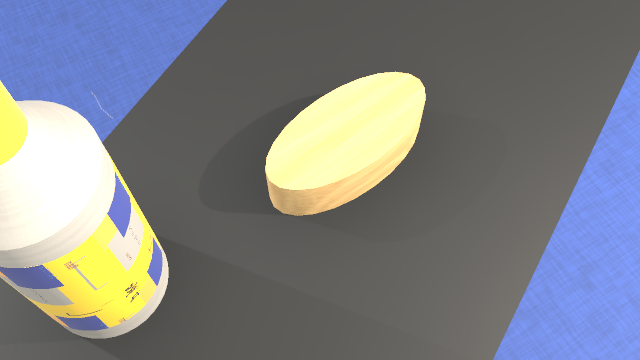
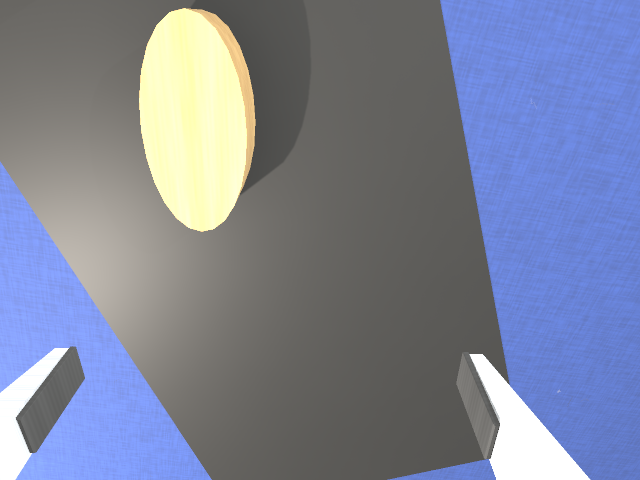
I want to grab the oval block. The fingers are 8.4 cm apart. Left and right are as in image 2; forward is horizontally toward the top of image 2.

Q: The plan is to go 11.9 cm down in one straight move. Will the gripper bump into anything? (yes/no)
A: no
